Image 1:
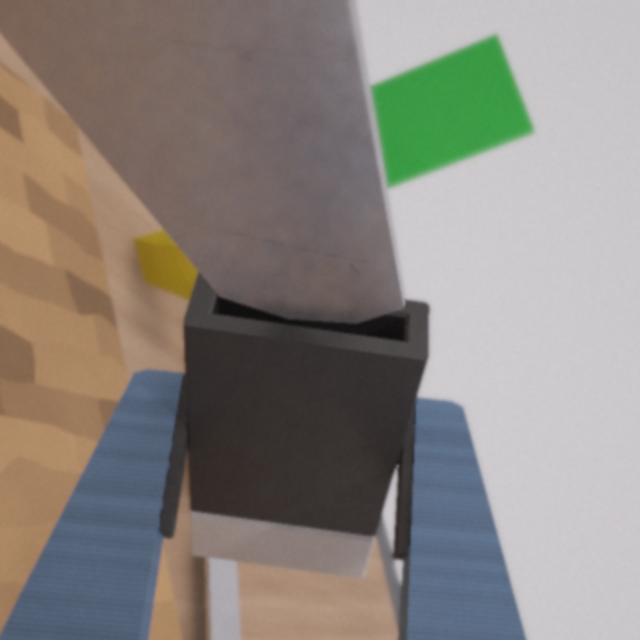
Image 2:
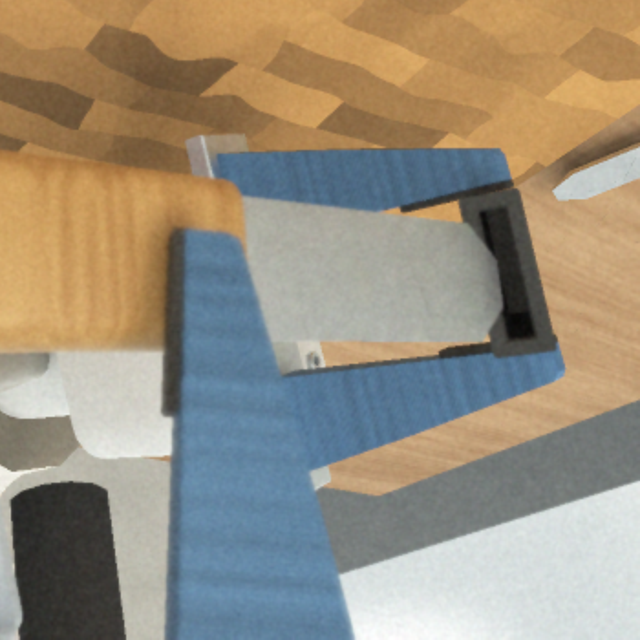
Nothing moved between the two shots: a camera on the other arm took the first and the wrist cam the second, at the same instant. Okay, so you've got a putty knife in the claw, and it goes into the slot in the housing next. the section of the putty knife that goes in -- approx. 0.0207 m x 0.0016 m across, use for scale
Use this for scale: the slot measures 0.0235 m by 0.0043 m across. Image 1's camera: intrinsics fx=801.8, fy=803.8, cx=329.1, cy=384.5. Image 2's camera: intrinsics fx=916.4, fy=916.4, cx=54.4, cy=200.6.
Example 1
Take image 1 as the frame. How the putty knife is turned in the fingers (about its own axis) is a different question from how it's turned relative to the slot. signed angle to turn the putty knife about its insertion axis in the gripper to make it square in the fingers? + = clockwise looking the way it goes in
+13°
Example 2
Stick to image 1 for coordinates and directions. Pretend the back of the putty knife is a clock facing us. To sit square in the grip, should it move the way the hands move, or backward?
It should move the way the hands move, 13°.
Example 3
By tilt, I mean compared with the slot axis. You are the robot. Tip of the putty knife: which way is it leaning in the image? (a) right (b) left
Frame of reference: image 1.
a
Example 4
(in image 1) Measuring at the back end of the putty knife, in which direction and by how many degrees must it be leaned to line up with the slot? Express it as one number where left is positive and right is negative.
-12°
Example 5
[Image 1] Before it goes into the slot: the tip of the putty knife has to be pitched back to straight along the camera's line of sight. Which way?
Toward the lens
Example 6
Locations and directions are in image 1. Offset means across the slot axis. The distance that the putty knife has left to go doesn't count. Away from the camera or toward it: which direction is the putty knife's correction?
Away from the camera.
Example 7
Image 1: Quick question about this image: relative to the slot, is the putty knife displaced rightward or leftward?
It's displaced rightward.
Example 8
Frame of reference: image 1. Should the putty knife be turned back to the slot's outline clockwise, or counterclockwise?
counterclockwise
